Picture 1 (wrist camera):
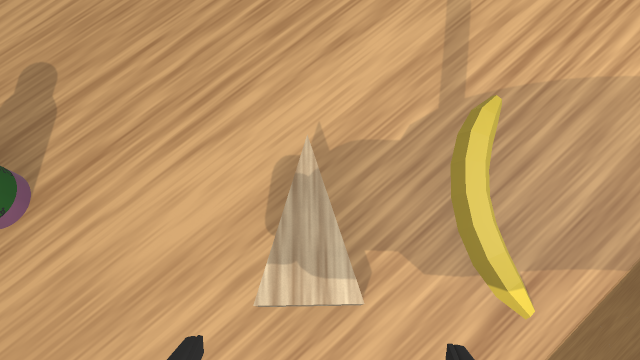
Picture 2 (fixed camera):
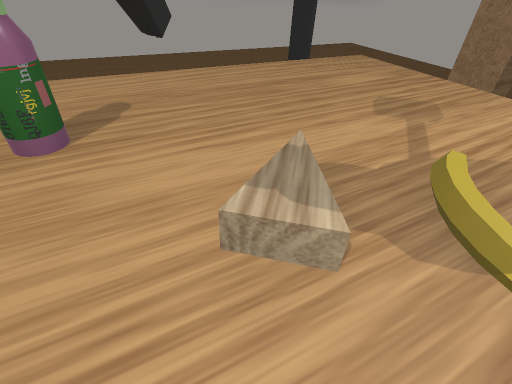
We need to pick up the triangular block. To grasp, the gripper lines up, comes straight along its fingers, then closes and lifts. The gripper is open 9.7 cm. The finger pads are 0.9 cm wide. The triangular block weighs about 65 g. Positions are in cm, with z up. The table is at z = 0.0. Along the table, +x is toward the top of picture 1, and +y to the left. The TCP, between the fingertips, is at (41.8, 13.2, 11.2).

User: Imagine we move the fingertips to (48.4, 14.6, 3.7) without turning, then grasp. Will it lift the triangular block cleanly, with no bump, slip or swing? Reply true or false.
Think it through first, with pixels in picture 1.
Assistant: Open fingertips: (222, 224) and (380, 228)
Their height above the table: 3.7 cm
Way in: clear.
Between the pads: nothing. They close 0.6 cm short of it.
Answer: false
